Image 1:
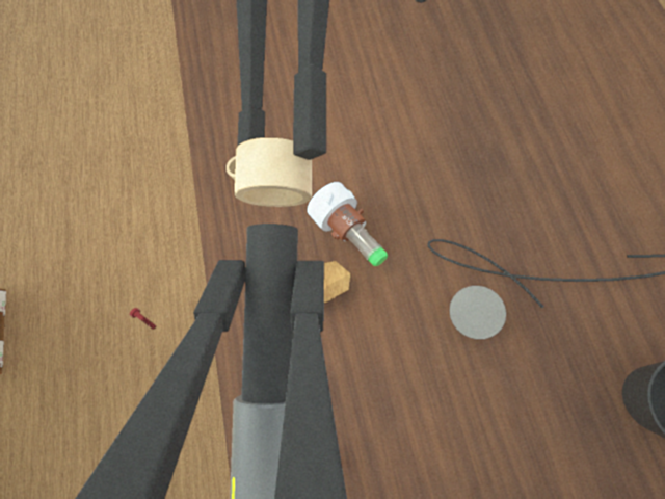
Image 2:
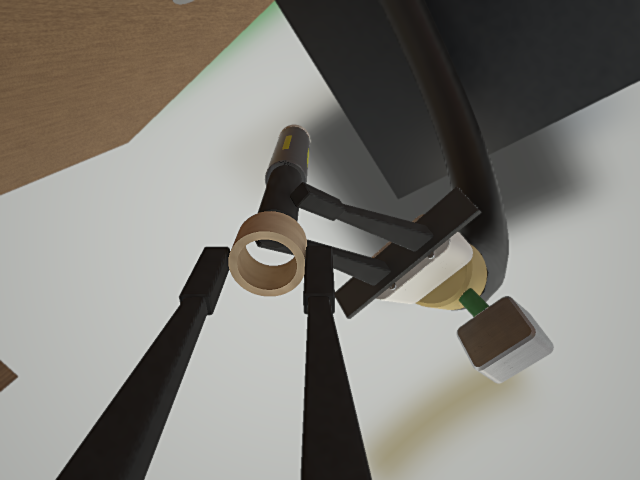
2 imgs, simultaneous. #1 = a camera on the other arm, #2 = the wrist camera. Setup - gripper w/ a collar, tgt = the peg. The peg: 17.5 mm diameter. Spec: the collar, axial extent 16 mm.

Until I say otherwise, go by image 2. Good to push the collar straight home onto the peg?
Yes. It's lined up and straight, so guide it straight on.
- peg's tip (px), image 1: [272, 228]
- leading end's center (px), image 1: [273, 197]
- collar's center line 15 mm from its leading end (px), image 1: [274, 156]
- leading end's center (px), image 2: [272, 242]
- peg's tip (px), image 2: [275, 229]
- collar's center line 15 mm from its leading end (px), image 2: [267, 264]
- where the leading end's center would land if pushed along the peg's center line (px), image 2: [275, 229]
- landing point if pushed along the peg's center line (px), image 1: [272, 228]
